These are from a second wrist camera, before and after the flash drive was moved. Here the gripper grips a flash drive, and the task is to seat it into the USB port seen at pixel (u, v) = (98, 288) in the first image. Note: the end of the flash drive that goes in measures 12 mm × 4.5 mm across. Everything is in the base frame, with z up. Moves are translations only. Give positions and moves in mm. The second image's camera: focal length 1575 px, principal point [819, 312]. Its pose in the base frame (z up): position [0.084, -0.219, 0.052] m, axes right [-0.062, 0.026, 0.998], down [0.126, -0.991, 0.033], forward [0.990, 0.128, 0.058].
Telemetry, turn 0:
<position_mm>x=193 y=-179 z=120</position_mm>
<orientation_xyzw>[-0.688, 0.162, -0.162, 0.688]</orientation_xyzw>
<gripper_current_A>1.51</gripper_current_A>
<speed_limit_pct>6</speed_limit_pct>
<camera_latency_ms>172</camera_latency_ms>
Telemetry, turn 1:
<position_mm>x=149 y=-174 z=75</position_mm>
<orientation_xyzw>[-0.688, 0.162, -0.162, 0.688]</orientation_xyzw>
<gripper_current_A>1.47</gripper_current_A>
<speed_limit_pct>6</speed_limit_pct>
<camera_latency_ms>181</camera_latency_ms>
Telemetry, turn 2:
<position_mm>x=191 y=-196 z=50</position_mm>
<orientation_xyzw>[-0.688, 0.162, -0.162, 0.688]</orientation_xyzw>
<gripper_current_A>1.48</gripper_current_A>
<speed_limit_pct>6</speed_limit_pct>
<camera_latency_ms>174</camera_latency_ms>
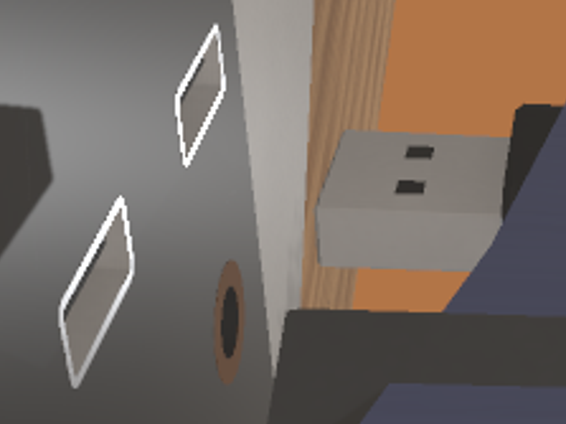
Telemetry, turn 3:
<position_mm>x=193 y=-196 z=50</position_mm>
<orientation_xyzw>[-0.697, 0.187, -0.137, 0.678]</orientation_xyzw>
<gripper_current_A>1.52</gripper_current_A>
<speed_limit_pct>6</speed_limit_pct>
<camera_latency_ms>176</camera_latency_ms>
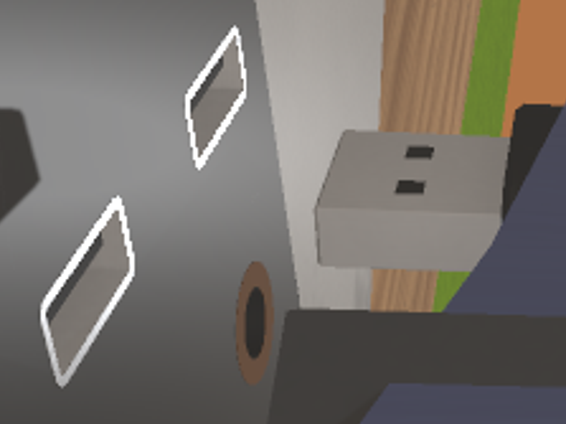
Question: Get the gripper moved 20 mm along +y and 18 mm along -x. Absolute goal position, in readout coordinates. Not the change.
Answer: x=175 y=-176 z=50
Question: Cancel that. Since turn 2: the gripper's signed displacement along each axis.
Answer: x=2 y=0 z=0
